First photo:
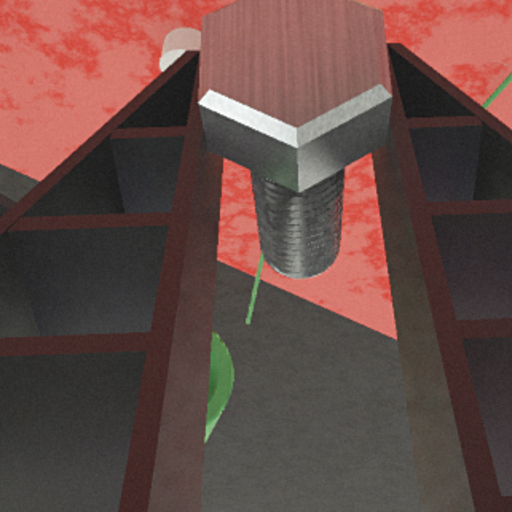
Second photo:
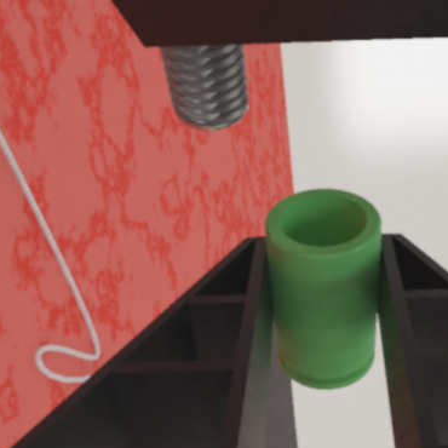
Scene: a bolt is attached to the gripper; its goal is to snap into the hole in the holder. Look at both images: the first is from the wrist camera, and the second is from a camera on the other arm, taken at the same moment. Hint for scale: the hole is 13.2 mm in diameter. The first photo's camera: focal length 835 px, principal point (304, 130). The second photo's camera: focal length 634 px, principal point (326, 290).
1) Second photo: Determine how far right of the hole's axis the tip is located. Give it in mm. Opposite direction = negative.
-15.3
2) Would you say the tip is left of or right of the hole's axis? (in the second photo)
Left
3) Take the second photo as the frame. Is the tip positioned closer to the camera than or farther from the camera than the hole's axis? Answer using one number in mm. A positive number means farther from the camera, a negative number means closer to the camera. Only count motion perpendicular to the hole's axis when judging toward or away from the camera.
17.7
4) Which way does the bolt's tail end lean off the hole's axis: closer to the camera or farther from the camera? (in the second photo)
Closer
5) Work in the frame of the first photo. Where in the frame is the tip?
(300, 242)
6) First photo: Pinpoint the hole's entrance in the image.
(172, 372)
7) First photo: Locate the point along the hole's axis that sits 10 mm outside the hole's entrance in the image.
(180, 348)
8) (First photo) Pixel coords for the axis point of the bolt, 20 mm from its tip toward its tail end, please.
(298, 177)
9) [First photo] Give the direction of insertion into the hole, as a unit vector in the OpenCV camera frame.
[-0.23, 0.55, 0.80]
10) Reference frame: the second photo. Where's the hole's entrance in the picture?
(323, 219)
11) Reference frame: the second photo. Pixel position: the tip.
(211, 106)
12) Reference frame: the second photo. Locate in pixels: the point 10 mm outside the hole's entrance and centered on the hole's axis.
(321, 160)
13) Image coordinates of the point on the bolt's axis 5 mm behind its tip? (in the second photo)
(207, 80)
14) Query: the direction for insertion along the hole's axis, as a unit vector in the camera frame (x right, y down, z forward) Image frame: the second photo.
[0.02, 0.74, 0.67]
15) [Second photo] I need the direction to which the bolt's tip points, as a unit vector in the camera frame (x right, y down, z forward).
[-0.03, 0.55, 0.83]
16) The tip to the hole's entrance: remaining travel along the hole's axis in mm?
10.5 mm
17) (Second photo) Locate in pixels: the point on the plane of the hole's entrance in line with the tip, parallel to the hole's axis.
(220, 165)
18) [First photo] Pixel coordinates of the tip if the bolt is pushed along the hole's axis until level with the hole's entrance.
(285, 272)
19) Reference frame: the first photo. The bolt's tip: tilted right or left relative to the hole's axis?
Right
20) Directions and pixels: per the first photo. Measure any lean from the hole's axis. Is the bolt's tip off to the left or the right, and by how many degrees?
The right, 12°
